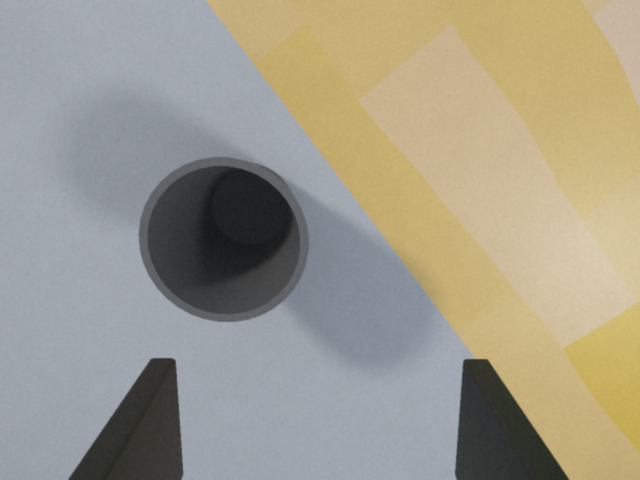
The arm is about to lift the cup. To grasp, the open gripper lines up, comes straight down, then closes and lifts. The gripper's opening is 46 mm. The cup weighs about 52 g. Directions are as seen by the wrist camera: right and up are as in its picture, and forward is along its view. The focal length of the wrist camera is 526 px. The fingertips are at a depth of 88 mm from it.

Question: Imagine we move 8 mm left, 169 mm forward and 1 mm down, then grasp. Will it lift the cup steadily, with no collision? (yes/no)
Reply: no

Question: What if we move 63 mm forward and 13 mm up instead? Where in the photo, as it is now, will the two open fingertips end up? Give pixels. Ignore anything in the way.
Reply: (239, 298) and (400, 299)

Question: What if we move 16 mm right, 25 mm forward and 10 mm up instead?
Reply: (287, 329) and (501, 329)

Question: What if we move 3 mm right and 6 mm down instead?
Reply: (201, 449) and (477, 449)

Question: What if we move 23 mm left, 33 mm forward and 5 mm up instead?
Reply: (119, 344) and (320, 345)

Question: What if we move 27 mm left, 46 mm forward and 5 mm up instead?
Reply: (123, 334) and (304, 334)

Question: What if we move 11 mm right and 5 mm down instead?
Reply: (248, 446) and (524, 447)
